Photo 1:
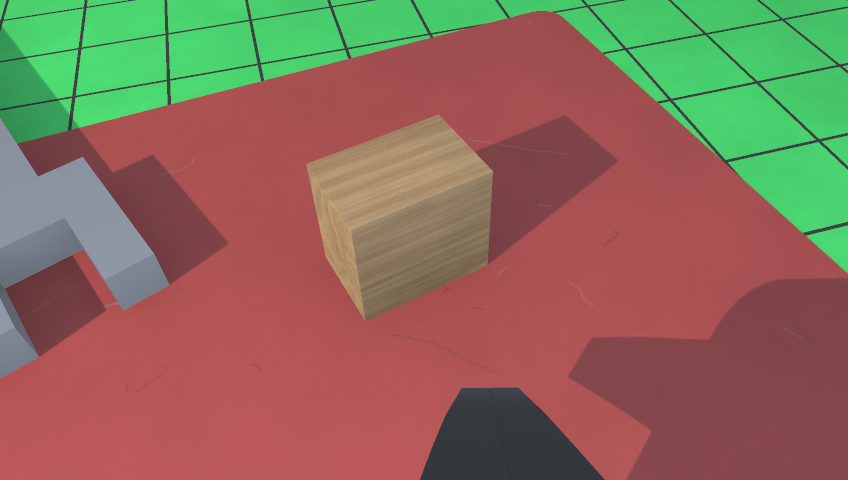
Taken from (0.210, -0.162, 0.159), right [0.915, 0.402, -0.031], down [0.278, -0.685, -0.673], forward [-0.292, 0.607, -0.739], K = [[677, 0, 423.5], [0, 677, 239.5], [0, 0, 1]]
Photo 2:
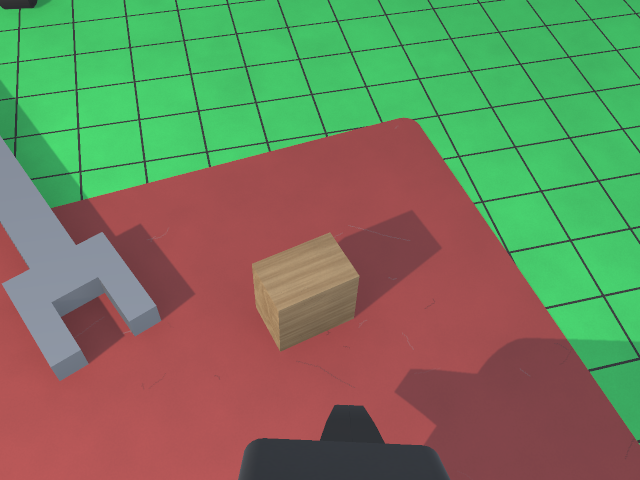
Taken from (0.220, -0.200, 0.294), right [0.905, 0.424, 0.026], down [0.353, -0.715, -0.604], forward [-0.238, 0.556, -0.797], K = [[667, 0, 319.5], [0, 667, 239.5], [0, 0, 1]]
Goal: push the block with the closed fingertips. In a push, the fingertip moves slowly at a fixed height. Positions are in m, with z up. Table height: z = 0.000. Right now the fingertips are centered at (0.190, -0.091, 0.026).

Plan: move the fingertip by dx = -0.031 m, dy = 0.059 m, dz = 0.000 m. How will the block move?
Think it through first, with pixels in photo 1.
The push goes from (489, 402) to (458, 191).
In photo 1, it goes mostly up.
The center of mass is at (402, 217). Projected to the push's height, it's at (401, 200).
The push's line passes right of the center of mass.
Pushing up, right of the center of mass, turns it counterclockwise.
Answer: It slides, and turns counterclockwise by about 30° (seen from above).

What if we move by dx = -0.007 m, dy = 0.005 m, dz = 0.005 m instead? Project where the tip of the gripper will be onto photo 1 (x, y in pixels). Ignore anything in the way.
(466, 361)

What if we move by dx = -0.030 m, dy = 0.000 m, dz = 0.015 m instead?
(358, 316)

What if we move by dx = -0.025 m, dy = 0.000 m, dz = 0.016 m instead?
(379, 323)

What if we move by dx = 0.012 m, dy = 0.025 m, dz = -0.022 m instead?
(561, 380)

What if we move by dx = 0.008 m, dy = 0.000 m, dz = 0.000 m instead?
(523, 414)

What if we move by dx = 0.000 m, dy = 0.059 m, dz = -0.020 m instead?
(556, 268)
